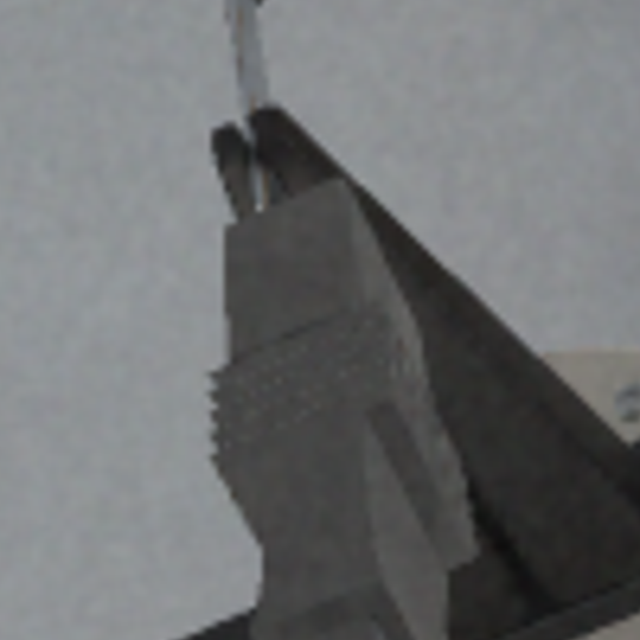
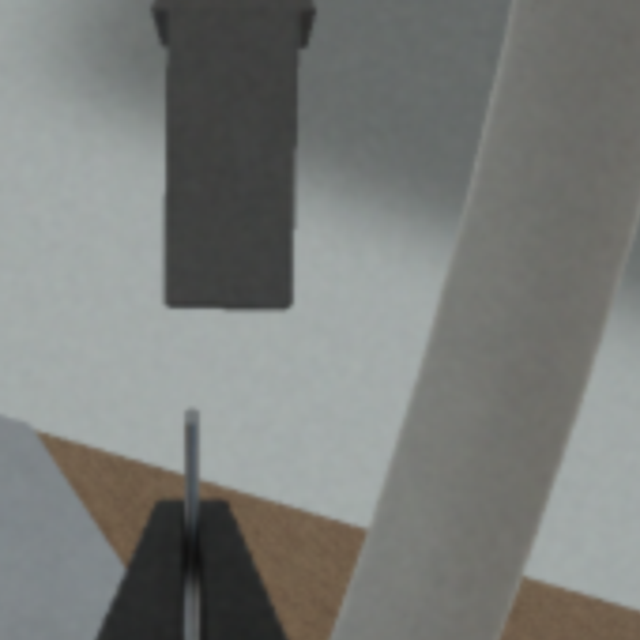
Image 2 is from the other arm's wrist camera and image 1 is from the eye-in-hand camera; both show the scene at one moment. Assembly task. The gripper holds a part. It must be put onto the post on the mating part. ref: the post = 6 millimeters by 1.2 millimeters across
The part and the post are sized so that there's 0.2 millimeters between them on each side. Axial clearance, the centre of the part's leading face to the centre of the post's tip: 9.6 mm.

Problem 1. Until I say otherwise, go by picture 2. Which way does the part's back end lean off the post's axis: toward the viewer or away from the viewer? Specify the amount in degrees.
9 degrees away
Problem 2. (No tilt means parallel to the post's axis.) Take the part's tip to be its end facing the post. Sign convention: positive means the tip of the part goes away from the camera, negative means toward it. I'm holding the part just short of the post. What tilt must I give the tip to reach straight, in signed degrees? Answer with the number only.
9
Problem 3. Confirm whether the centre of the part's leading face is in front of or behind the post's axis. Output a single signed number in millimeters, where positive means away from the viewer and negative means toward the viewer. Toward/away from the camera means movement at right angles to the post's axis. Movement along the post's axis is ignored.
0.1
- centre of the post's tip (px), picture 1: [277, 235]
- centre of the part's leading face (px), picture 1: [322, 281]
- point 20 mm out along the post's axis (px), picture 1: [299, 373]
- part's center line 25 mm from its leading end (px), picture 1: [338, 429]
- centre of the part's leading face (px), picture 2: [228, 308]
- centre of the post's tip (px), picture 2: [191, 416]
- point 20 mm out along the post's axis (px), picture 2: [191, 186]
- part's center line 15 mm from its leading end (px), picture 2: [231, 133]
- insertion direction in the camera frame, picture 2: [0.00, 0.97, 0.24]
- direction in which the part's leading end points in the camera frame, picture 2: [-0.02, 1.00, 0.09]
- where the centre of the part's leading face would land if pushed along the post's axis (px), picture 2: [227, 416]
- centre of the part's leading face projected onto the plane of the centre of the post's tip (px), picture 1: [311, 218]
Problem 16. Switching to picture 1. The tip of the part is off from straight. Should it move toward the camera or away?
toward
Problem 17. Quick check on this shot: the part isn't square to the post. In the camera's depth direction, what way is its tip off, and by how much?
Away from the camera, 9°
